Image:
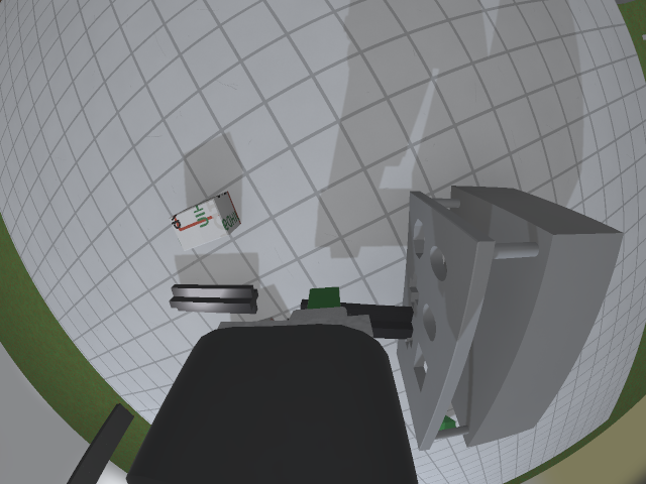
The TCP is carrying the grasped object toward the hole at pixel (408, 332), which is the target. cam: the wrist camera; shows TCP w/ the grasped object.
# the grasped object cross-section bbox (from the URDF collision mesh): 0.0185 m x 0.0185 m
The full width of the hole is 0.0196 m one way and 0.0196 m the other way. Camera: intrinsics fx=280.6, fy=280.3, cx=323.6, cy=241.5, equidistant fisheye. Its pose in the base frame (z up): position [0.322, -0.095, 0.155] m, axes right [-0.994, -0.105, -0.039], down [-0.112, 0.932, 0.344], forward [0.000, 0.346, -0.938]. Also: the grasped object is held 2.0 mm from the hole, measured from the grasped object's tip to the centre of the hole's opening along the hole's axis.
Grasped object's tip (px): (409, 323)
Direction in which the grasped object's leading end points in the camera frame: [0.99, 0.07, -0.07]
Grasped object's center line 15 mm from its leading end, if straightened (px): (382, 324)
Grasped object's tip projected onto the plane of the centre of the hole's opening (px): (413, 323)
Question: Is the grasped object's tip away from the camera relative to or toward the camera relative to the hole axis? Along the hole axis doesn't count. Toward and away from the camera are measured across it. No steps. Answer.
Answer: Toward
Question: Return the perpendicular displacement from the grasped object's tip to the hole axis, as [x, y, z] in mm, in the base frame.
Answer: [-1.8, 11.6, -6.2]
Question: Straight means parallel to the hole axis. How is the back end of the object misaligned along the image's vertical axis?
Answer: Tilted up
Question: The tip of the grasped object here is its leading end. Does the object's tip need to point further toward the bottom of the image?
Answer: No
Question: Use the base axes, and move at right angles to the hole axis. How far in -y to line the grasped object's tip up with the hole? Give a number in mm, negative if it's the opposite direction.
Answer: -11.6
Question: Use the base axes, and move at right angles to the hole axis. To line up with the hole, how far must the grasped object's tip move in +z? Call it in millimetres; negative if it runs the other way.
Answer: -6.2
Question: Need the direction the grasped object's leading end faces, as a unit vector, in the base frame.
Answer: [-1.00, -0.06, 0.05]
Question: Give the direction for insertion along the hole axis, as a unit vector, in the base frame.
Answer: [-0.99, -0.15, 0.00]
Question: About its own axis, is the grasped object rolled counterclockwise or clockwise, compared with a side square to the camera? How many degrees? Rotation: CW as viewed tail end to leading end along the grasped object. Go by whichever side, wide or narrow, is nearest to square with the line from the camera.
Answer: Clockwise, 36°
